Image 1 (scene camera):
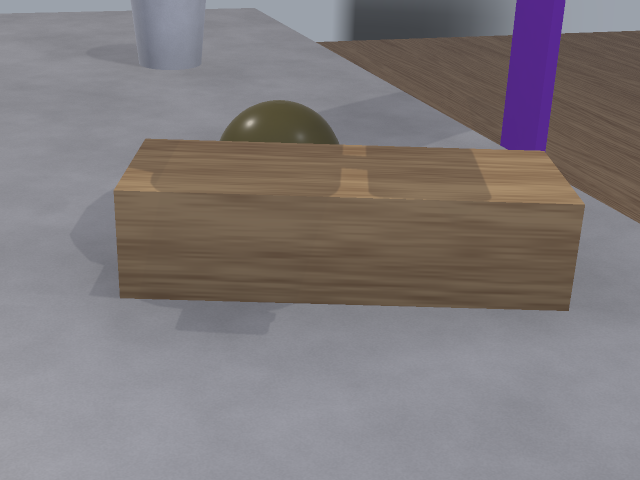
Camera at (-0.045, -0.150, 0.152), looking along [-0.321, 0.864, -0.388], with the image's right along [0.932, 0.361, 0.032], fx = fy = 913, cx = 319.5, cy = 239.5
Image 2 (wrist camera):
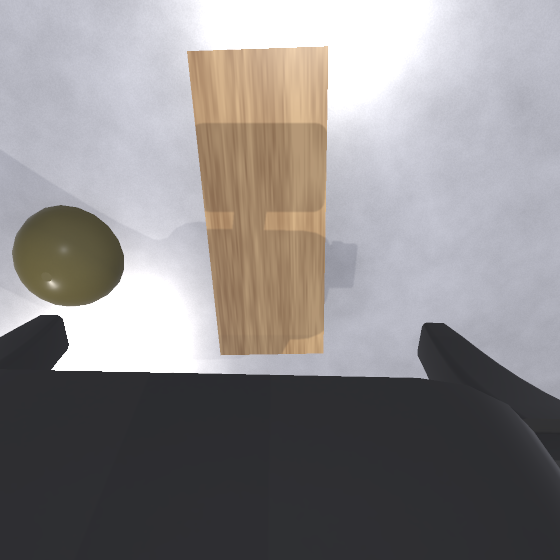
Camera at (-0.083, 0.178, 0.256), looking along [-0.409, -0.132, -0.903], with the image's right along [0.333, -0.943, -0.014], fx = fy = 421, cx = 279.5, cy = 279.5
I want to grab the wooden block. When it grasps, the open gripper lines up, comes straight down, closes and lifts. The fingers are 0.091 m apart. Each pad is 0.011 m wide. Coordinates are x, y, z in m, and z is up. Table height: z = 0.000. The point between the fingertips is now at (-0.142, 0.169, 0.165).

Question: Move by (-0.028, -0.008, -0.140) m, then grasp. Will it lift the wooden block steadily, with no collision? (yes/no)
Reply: yes

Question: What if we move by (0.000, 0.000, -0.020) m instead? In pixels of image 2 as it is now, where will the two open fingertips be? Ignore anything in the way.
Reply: (97, 295) and (400, 301)

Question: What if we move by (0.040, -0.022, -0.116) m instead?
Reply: (238, 146) and (430, 149)

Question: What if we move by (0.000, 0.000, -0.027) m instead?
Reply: (106, 285) and (395, 291)

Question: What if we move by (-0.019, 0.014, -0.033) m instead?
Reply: (64, 311) and (330, 317)

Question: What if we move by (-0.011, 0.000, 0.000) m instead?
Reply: (60, 364) and (400, 371)

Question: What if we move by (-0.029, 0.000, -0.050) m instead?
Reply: (116, 322) and (348, 327)

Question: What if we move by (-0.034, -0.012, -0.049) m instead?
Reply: (143, 341) and (371, 346)
